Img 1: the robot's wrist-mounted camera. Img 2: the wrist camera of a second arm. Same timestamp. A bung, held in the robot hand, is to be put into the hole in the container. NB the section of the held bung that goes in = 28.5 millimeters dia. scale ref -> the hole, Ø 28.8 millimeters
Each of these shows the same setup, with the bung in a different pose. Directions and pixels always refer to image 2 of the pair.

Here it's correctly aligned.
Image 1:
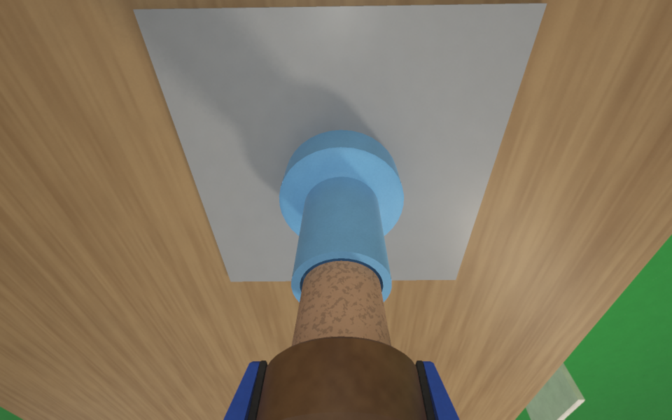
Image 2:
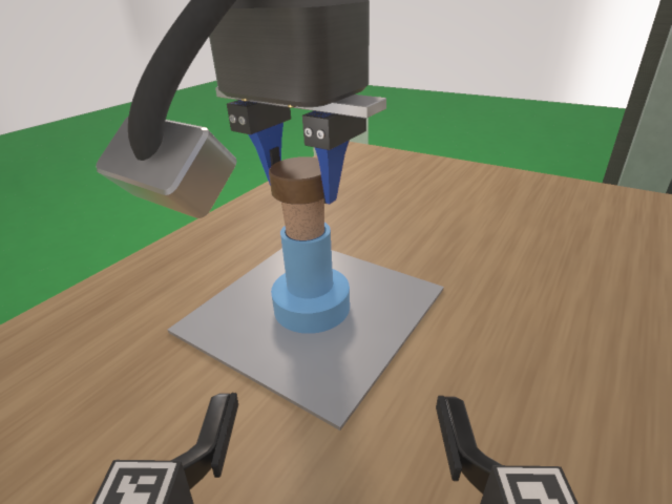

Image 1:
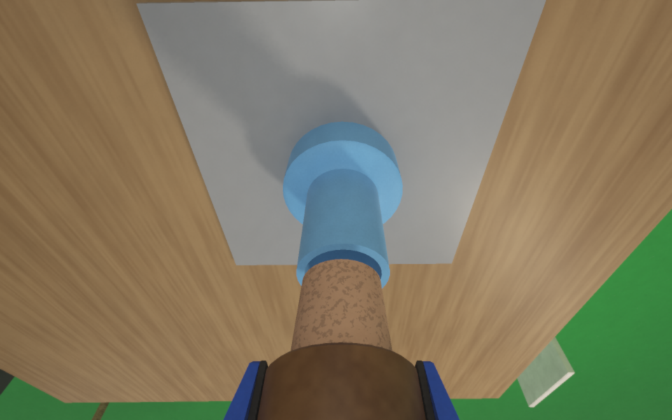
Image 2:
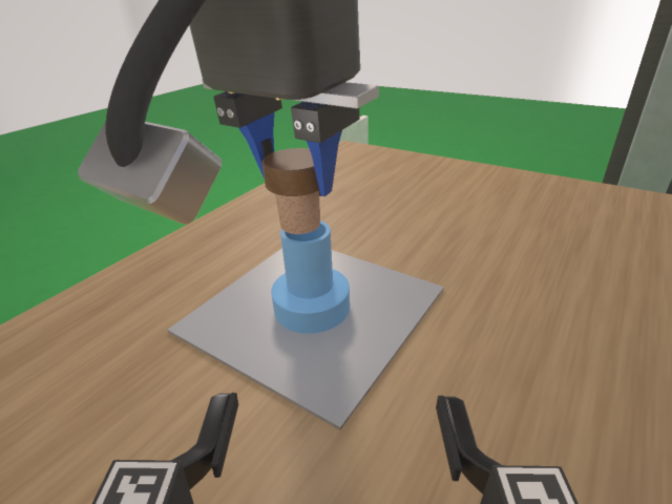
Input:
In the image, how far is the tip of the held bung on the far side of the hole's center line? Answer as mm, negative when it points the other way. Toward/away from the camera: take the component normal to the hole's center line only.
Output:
-4.4

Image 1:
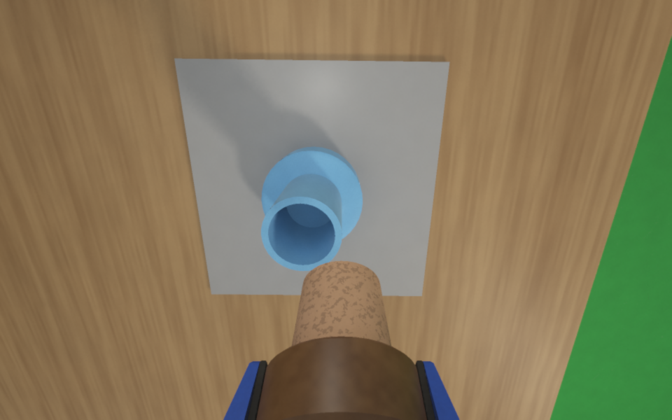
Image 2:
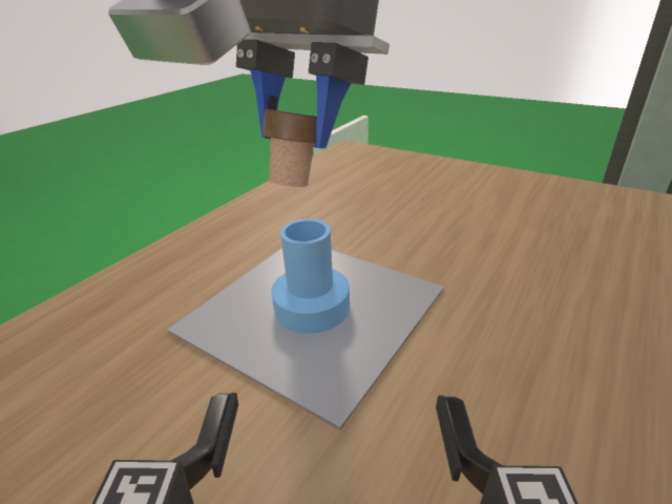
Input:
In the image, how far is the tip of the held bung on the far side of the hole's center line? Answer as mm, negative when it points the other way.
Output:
16.4

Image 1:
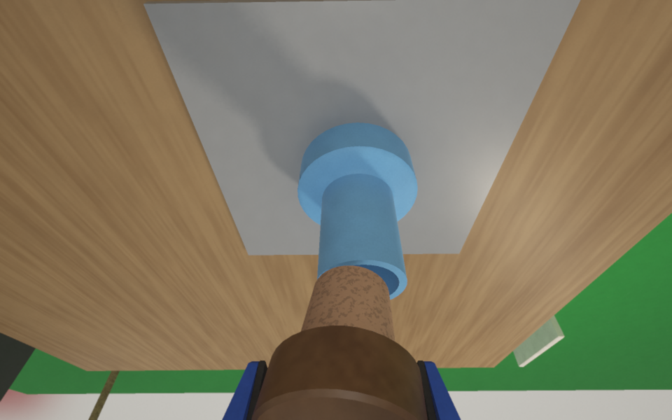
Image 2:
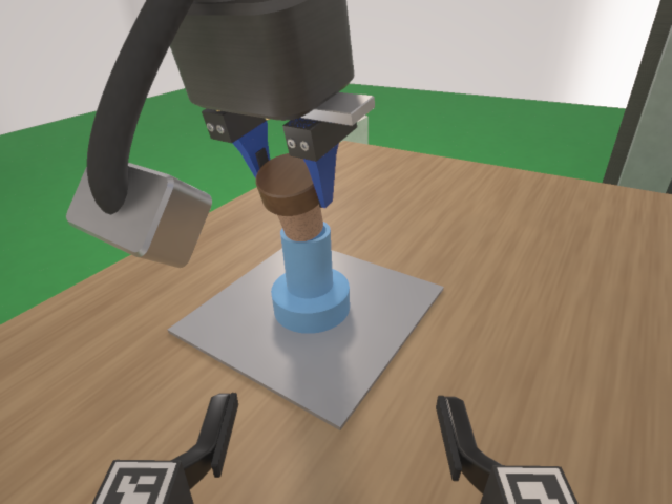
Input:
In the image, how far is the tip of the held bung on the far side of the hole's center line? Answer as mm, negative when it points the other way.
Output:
-8.1

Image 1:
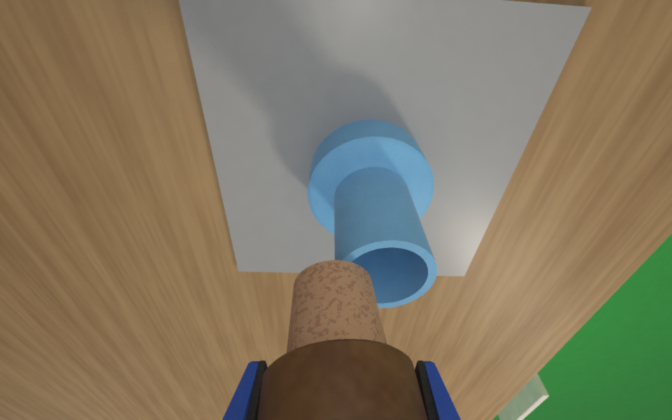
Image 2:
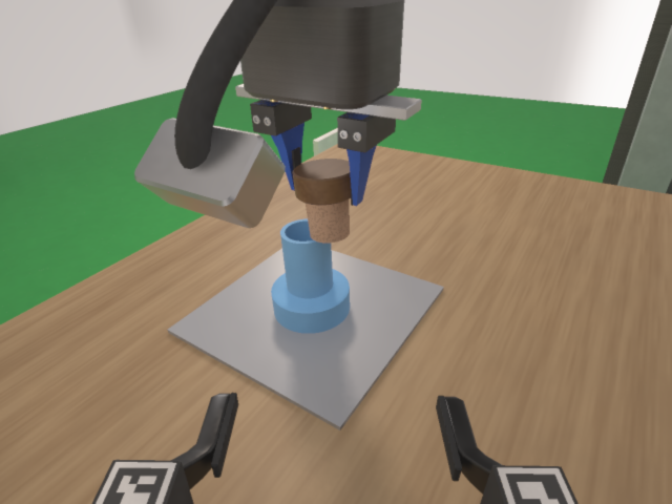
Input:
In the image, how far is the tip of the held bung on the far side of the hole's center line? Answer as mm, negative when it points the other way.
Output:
-7.7
